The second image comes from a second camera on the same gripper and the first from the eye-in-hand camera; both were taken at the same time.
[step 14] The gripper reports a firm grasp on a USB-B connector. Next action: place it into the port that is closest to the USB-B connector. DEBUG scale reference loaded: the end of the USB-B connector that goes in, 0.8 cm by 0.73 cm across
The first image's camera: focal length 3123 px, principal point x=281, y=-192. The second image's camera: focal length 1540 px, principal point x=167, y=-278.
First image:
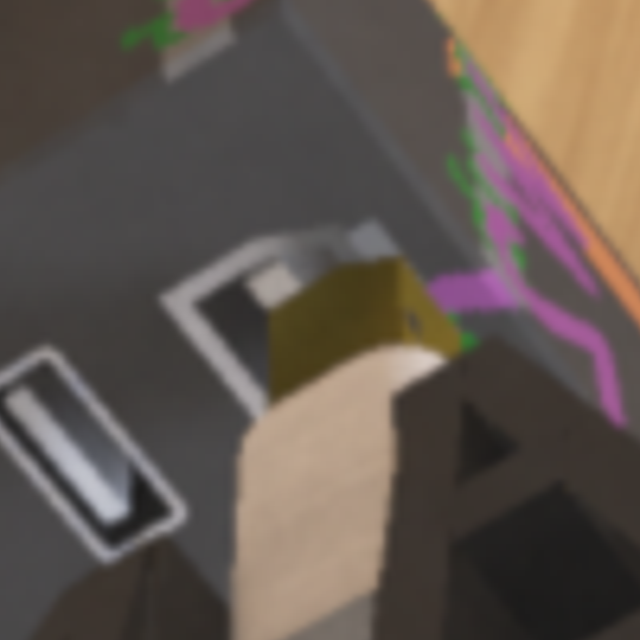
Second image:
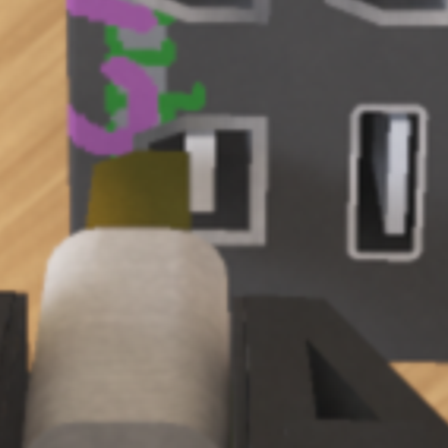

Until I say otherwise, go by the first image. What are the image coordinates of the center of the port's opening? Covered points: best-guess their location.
x=298, y=323
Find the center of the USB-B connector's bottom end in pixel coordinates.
x=371, y=324
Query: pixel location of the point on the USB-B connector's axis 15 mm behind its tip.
x=374, y=486
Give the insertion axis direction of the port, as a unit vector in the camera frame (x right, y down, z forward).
[0.00, -0.36, 0.93]
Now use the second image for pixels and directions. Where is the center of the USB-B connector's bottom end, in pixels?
x=142, y=196
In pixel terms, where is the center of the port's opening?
x=199, y=179
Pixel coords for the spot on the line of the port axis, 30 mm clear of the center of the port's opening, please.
x=194, y=444
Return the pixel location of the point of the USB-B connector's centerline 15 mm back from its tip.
x=134, y=318
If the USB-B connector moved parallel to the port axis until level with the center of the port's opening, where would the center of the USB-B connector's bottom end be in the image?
x=144, y=172
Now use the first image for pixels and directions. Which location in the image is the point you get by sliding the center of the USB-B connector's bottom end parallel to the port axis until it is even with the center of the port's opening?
x=369, y=291
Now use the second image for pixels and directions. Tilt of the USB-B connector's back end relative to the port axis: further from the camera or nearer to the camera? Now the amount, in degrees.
1° further
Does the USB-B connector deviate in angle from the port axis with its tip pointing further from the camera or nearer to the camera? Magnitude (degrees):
1° nearer
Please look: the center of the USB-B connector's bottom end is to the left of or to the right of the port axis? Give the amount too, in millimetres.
4.3 mm left
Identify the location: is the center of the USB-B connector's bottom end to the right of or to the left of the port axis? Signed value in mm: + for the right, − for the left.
-4.3
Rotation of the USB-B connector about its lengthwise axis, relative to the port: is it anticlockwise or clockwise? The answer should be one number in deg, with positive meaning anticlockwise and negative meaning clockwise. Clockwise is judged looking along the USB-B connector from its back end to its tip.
0
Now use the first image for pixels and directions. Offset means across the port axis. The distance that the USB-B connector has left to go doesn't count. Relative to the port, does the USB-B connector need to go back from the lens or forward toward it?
Back from the lens, 1.9 mm.
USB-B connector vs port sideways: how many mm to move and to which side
3.9 mm, left
